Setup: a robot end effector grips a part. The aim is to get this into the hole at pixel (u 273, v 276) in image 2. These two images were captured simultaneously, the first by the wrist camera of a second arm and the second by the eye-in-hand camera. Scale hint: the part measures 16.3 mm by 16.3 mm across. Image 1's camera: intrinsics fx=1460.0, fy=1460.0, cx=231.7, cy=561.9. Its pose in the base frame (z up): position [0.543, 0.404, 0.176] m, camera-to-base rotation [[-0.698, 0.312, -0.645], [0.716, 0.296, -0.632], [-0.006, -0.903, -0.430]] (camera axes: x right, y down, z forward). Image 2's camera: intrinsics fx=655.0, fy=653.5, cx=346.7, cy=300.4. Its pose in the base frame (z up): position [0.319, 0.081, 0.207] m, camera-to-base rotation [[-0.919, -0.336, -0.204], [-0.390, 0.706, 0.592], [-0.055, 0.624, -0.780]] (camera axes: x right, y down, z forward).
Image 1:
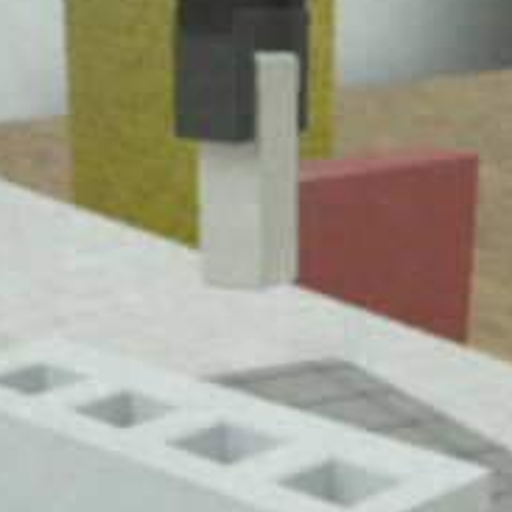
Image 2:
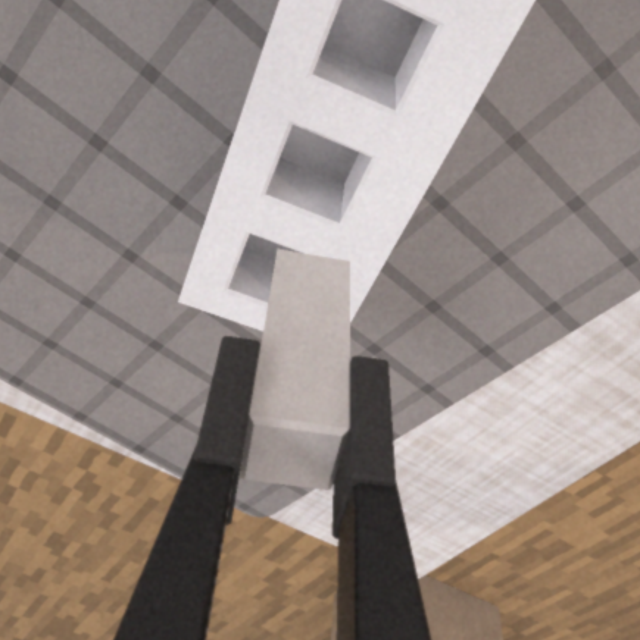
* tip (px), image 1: (249, 283)
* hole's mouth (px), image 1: (340, 479)
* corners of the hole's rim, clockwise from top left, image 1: (270, 479), (334, 454), (409, 478), (345, 506)
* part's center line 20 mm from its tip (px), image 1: (248, 196)
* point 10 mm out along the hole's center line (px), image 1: (341, 438)
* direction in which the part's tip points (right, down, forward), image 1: [0.01, 0.92, 0.38]
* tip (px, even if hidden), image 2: (308, 281)
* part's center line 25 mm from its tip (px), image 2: (301, 354)
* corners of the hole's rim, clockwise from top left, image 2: (249, 235), (321, 262), (295, 314), (227, 290)
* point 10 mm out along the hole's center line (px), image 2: (268, 297)
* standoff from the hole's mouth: 39 mm
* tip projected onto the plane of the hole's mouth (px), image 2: (322, 196)
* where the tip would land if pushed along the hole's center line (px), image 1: (249, 441)

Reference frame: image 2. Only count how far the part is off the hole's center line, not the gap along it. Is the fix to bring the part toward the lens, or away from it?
Away from the lens, 31 mm.

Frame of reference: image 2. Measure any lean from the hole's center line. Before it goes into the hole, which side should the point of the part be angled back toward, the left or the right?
It should be angled back toward the right.

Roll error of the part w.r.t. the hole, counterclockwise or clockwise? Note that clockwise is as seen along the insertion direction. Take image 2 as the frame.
counterclockwise

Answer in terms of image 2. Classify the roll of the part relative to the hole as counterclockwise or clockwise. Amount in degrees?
12° counterclockwise

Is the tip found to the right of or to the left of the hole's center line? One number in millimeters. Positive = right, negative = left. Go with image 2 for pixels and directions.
+9

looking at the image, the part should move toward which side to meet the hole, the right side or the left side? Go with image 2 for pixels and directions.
the left side

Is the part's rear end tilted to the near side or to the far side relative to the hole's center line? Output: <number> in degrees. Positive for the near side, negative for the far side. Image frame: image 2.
+2
